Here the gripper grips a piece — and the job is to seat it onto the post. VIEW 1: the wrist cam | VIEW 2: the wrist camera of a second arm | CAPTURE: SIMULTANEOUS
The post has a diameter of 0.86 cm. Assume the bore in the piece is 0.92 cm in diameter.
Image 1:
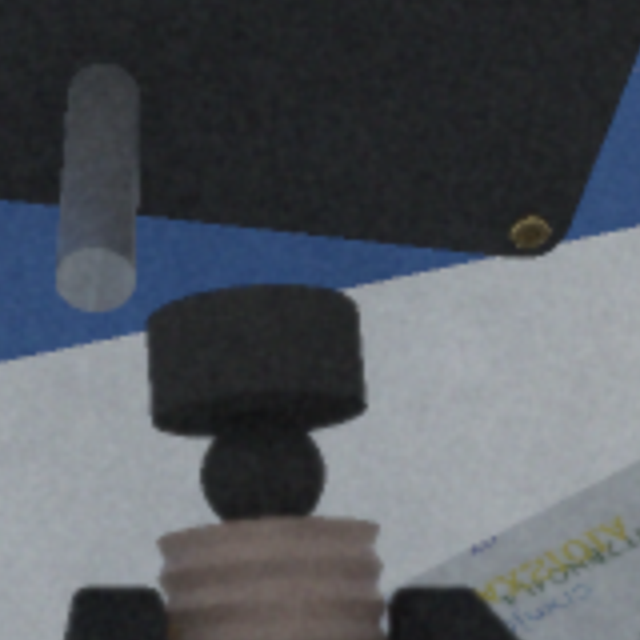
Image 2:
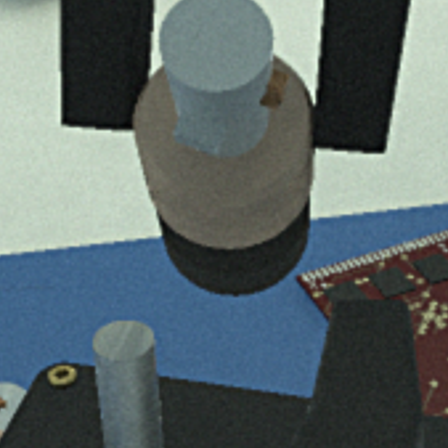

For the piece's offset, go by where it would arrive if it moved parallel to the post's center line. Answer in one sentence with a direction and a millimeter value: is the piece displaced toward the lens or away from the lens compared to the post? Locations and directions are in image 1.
It is displaced 7 mm toward the lens.

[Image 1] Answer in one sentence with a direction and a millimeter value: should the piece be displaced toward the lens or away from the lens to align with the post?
It should be displaced 7 mm away from the lens.

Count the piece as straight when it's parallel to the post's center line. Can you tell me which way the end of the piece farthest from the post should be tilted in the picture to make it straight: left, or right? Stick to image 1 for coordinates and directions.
Left

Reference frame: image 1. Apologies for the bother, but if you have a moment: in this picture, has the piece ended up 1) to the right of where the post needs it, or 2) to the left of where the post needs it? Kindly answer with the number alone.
1

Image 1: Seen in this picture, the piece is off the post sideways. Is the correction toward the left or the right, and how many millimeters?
Toward the left, 16 mm

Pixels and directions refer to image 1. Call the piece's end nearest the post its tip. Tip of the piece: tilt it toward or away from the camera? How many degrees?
Away, 35°

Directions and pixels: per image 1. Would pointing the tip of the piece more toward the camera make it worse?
Yes
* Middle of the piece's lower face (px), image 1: [251, 315]
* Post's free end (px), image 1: [95, 280]
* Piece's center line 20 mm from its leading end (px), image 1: [266, 521]
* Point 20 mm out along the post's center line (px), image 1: [89, 407]
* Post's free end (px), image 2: [123, 339]
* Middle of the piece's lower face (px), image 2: [236, 226]
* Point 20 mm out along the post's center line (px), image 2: [111, 223]
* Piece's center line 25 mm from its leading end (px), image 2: [228, 157]
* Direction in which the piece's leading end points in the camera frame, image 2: [-0.03, 0.36, 0.93]
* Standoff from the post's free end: 15 mm
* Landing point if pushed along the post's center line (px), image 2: [239, 311]
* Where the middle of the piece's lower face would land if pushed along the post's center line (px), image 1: [245, 222]

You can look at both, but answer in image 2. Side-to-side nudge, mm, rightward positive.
-17 mm

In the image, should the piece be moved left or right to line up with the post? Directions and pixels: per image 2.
Left
